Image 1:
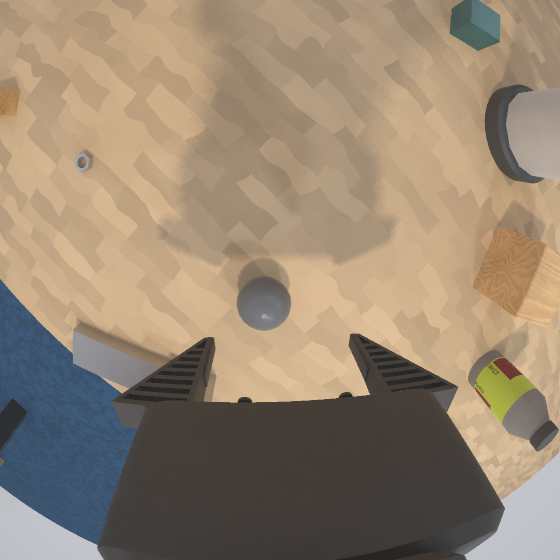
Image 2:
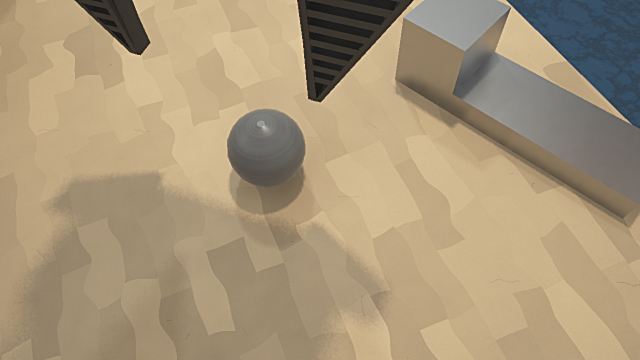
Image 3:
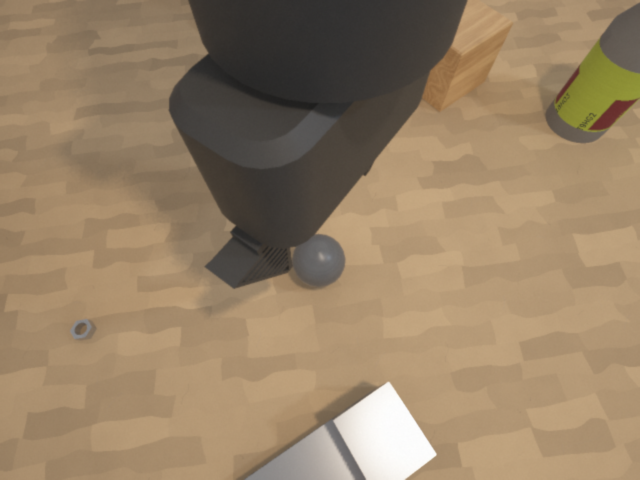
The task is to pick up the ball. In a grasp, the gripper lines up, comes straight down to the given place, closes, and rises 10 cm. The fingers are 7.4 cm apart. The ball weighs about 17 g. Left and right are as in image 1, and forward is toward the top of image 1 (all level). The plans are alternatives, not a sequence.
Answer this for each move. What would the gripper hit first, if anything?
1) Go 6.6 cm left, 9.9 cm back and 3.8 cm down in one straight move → The stepped steel block
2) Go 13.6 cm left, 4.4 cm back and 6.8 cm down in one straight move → The stepped steel block
